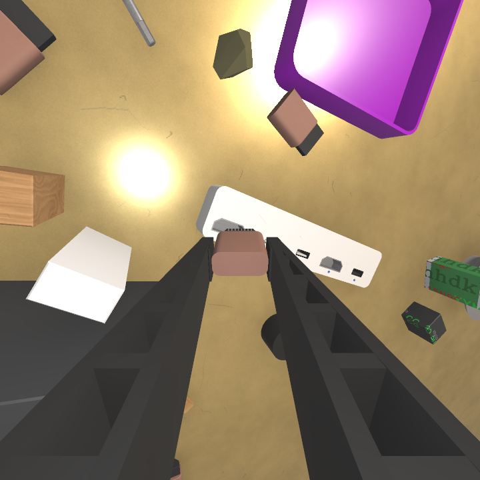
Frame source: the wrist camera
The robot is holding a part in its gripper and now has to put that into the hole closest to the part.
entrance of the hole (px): (230, 228)
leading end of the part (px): (239, 234)
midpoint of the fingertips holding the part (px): (239, 252)
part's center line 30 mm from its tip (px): (239, 256)
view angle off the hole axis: 22°
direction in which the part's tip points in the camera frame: [0.00, -0.36, 0.93]
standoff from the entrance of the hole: 1.8 cm
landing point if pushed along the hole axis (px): (230, 228)
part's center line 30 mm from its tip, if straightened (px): (262, 248)
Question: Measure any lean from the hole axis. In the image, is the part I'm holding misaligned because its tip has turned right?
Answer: Yes
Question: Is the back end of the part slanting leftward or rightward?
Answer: It slants leftward.
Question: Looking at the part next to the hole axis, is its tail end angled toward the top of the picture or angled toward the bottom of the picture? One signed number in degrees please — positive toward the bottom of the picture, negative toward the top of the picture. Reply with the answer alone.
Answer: 6
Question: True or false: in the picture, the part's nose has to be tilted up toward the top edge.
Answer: False
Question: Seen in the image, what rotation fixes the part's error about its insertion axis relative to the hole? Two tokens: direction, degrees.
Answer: clockwise 24
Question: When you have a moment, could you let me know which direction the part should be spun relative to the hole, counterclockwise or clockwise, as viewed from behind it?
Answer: Clockwise
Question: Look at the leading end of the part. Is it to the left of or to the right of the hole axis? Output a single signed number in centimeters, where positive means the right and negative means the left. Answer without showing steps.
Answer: 0.0
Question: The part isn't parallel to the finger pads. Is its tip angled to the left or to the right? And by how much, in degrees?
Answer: 0°
